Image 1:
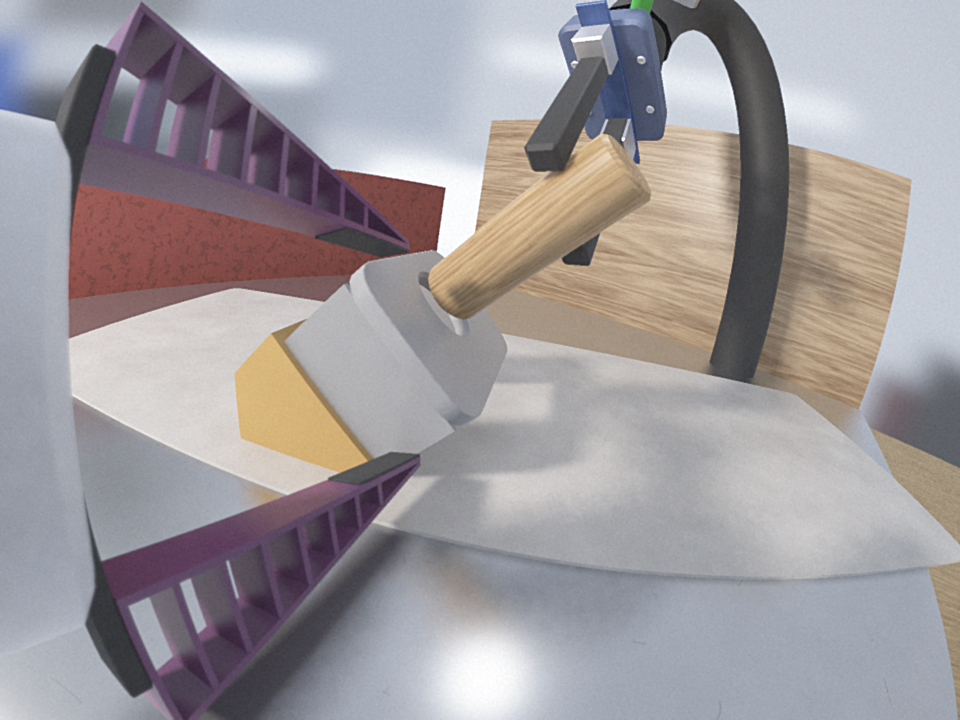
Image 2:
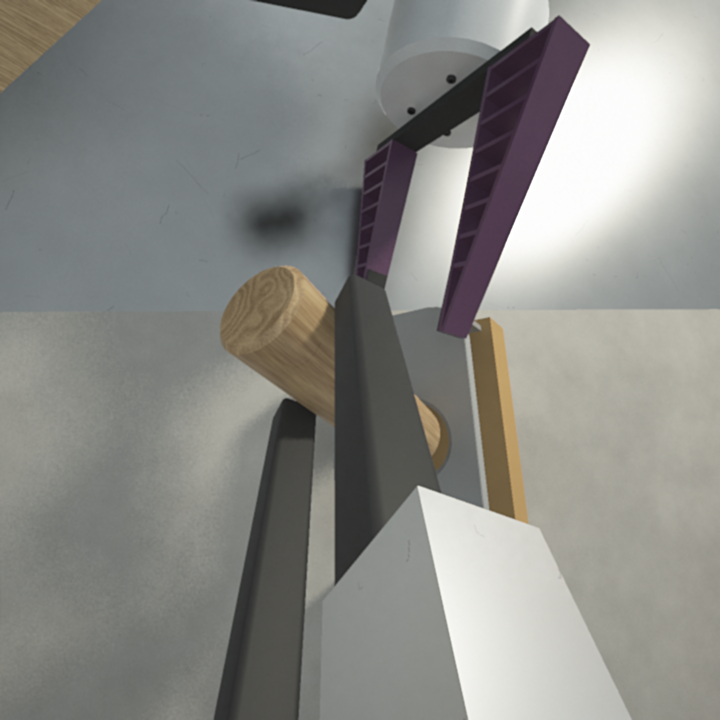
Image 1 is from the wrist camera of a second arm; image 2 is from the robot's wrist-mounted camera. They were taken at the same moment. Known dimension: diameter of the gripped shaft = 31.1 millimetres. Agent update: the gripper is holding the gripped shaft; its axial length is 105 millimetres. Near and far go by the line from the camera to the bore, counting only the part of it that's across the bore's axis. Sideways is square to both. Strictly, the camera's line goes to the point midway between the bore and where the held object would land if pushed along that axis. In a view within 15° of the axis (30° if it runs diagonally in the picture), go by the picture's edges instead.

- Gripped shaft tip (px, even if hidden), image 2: (409, 438)
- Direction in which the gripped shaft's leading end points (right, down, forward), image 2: [0.50, 0.50, 0.71]
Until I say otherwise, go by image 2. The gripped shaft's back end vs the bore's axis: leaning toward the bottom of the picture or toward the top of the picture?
Up
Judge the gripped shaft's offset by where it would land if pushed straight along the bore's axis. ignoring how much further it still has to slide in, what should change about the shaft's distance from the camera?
make it farther
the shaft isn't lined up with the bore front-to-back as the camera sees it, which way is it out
forward, toward the camera
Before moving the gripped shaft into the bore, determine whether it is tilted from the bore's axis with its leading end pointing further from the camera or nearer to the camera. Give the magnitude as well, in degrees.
1° nearer
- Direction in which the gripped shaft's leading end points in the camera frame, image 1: [-0.67, 0.38, 0.64]
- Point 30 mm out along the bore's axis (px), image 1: (492, 268)
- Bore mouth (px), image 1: (444, 303)
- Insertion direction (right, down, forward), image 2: [0.51, 0.14, 0.85]
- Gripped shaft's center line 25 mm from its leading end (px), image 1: (486, 267)
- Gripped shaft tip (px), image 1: (451, 293)
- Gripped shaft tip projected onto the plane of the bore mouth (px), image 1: (442, 300)
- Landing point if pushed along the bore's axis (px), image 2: (415, 438)
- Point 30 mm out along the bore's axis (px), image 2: (381, 441)
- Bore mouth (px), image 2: (411, 439)
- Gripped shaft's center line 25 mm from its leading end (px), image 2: (384, 416)
